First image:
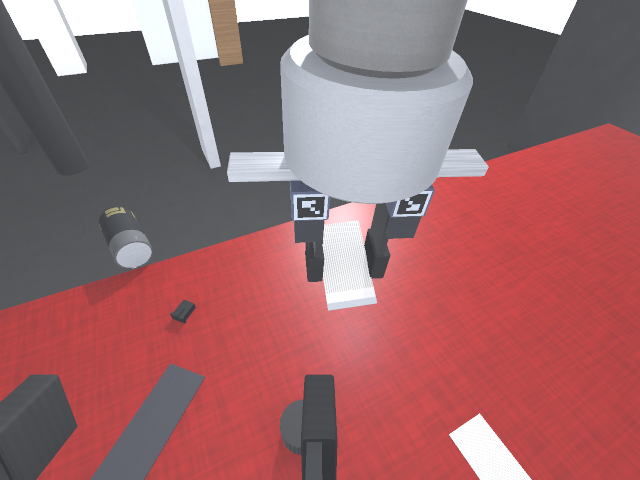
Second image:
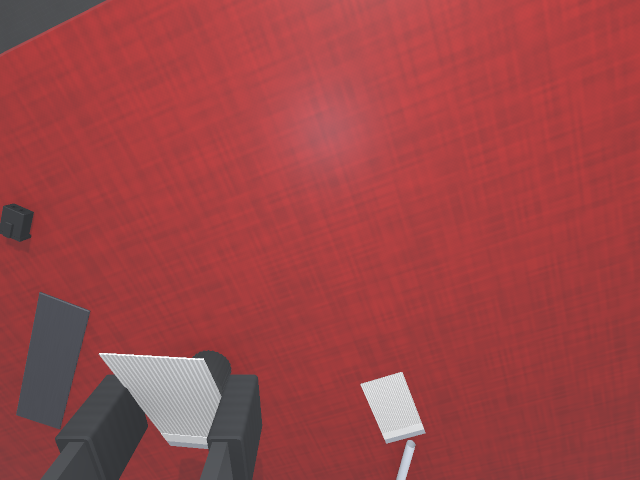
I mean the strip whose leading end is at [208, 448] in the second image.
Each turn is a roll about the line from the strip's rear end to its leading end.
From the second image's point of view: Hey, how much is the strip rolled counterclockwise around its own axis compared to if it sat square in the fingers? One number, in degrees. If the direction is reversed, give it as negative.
-6
